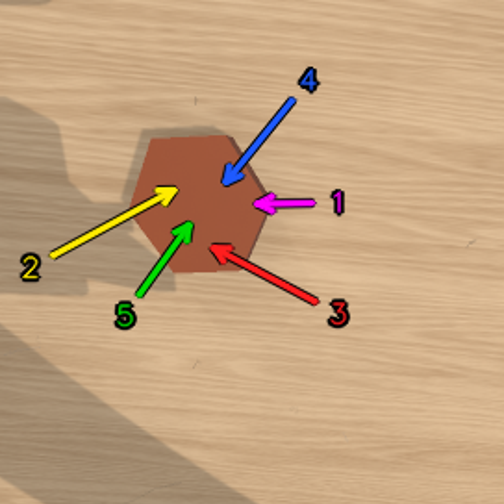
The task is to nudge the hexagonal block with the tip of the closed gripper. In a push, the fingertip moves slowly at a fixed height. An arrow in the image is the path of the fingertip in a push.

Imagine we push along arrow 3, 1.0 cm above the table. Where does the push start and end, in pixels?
From [315, 301] to [213, 247]

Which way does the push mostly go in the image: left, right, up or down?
left

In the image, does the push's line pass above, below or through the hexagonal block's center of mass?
Below it

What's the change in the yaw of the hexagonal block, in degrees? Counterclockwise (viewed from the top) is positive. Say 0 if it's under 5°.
-21
